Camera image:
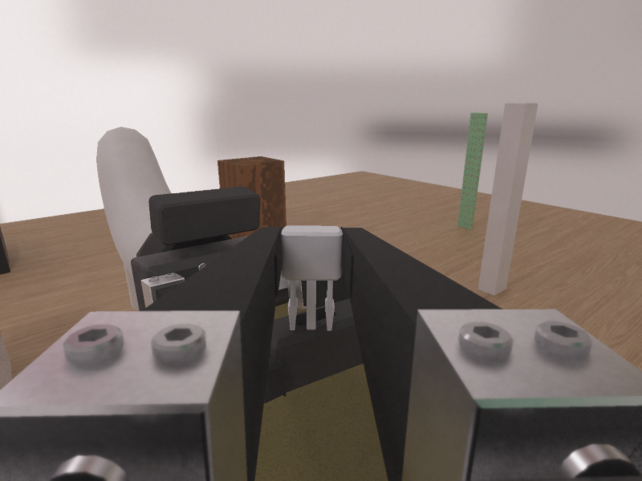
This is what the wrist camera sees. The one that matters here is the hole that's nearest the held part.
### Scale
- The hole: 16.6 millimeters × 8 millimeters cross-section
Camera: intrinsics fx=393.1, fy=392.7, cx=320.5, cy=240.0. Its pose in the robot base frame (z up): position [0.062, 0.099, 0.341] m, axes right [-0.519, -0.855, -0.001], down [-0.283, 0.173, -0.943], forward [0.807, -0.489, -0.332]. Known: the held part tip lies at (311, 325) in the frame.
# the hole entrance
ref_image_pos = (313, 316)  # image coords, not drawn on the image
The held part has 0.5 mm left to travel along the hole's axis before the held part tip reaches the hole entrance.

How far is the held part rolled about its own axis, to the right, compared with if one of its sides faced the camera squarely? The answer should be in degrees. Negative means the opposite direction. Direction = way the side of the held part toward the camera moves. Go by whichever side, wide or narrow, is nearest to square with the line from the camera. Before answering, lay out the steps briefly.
Across its tip, its midline runs from (290, 325) to (331, 325)
Square to the camera, that would run from (290, 325) to (331, 325)
So it's rolled about 0°
Final answer: 0
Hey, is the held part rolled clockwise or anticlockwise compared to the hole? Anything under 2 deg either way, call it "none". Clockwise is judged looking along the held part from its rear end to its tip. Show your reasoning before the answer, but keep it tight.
Across its tip, its midline runs from (290, 325) to (331, 325)
Matched to the hole, that would run from (292, 329) to (328, 320)
So it's rolled about 29° clockwise
Final answer: clockwise
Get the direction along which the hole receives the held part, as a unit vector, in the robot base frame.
[-0.04, 0.00, -1.00]
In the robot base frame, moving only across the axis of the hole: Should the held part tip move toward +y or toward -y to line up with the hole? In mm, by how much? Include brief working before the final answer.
Move to the right ≈ 1.0 mm, along [-0.49, -0.87, 0.02]
Move further from the camera ≈ 7.7 mm, along [0.87, -0.49, -0.04]
y: 1.0 × -0.87 + 7.7 × -0.49 = -4.6 mm
Final answer: -y, 4.6 mm
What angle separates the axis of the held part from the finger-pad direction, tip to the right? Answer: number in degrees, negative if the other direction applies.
0
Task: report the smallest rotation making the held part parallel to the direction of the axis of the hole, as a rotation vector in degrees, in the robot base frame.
[-2, 0, 0]
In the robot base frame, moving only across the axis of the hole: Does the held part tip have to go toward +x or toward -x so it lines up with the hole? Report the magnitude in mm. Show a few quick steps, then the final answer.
Move to the right ≈ 1.0 mm, along [-0.49, -0.87, 0.02]
Move further from the camera ≈ 7.7 mm, along [0.87, -0.49, -0.04]
x: 1.0 × -0.49 + 7.7 × 0.87 = 6.2 mm
Final answer: +x, 6.2 mm
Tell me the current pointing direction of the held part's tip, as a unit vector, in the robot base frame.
[-0.04, 0.04, -1.00]
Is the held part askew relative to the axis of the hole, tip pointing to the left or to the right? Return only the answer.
left
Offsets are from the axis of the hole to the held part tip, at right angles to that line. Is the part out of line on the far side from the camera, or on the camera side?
On the camera side, 7.7 mm.
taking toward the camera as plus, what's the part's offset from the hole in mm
+7.7 mm
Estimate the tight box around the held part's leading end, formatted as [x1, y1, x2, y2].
[290, 320, 331, 330]
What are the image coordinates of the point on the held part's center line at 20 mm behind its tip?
(311, 272)
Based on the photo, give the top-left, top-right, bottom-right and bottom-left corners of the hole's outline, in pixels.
(288, 317), (327, 306), (337, 314), (298, 326)
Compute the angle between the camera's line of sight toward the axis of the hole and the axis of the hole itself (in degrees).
62 deg
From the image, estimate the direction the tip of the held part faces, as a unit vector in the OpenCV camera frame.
[-0.02, 0.96, 0.28]
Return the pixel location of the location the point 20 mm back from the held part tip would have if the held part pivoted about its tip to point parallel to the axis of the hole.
(309, 273)
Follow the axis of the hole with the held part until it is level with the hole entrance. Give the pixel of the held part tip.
(311, 326)
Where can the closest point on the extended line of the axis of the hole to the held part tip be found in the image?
(313, 314)
